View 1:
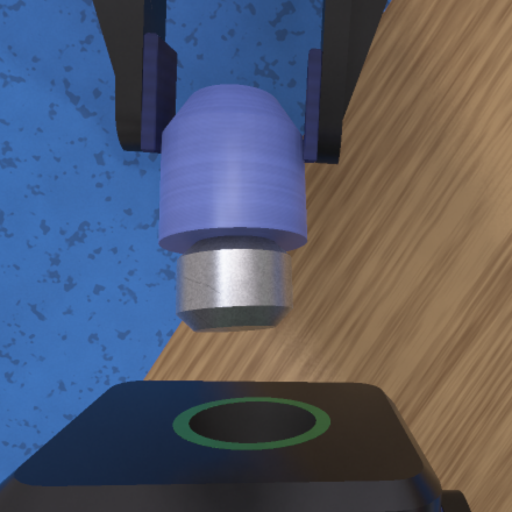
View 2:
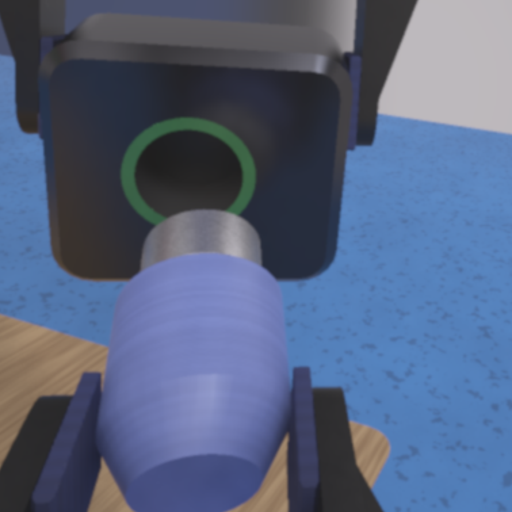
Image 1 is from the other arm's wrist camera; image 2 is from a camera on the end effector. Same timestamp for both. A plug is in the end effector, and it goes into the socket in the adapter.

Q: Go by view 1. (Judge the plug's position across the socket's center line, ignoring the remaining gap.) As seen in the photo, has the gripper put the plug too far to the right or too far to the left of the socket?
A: It has put it too far to the left.

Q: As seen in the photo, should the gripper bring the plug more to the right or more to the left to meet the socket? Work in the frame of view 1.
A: It should bring it more to the right.

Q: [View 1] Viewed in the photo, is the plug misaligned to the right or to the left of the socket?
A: Left

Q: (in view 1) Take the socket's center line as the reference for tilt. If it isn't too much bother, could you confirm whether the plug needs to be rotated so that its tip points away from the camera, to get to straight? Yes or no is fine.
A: Yes

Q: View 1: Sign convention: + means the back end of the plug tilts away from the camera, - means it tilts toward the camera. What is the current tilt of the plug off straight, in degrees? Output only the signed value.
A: +13.5

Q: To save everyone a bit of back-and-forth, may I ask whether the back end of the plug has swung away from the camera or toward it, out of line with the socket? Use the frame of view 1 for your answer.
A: Away

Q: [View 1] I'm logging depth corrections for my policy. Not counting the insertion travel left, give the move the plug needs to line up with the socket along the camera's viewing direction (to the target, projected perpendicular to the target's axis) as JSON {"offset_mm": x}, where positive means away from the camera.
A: {"offset_mm": -4.2}

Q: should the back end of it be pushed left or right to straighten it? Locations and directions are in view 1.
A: right
